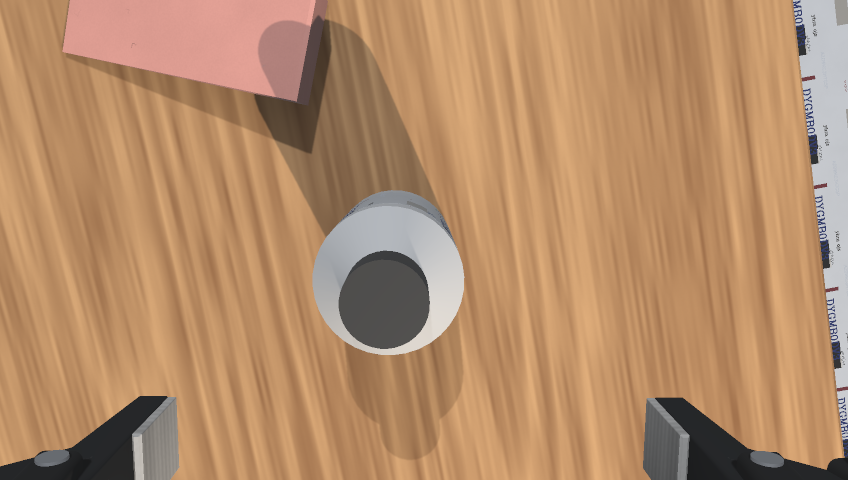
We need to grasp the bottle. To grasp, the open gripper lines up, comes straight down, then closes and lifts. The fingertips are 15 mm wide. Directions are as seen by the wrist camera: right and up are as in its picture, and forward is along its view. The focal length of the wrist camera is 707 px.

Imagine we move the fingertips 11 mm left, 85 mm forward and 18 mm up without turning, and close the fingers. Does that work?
Yes
